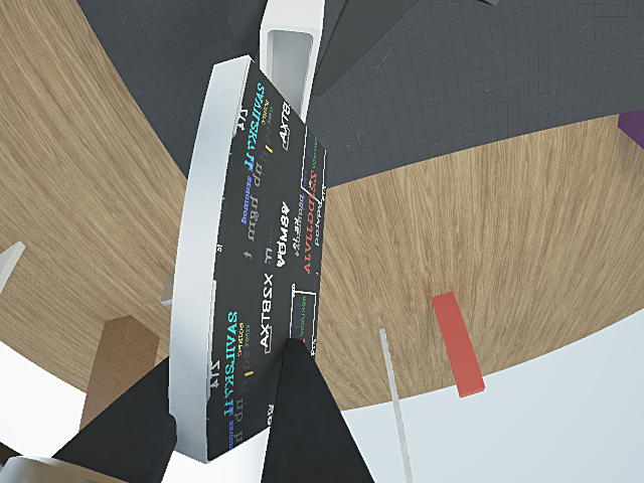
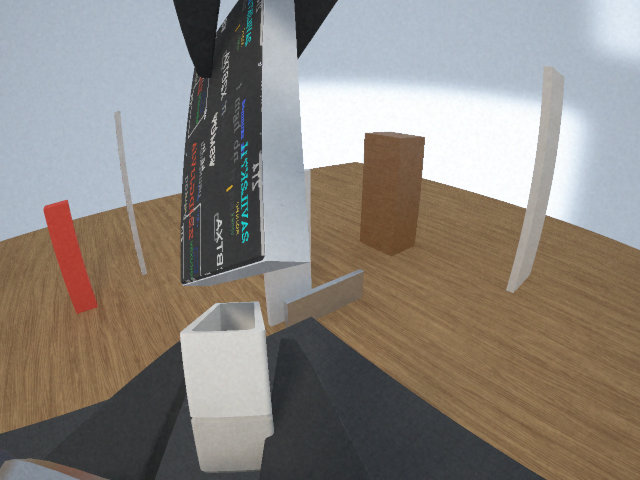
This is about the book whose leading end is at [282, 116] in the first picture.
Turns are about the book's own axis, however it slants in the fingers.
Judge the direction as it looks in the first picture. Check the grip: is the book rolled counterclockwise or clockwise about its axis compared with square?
counterclockwise
